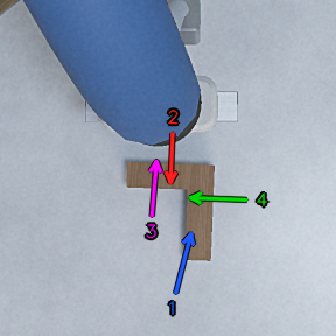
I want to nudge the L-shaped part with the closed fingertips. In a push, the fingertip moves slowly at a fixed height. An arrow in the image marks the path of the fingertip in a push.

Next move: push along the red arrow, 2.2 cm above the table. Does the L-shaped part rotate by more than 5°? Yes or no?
Yes
